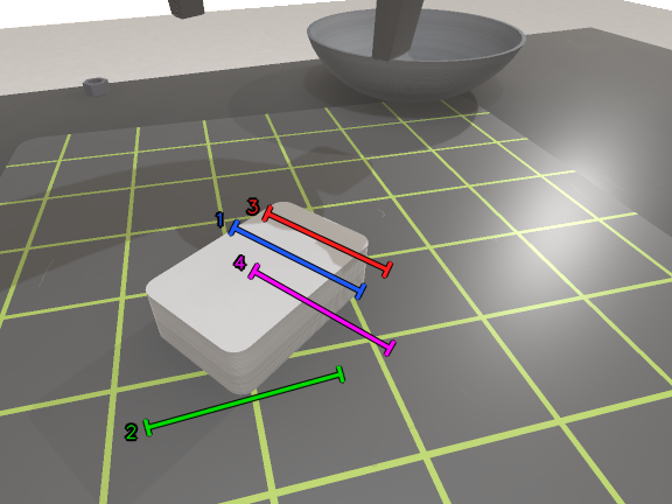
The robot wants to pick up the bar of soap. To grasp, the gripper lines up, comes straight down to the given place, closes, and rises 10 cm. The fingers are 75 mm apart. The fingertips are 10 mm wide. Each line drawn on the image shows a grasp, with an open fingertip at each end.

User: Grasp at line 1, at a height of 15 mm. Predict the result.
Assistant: It's held firmly, and lifts cleanly.
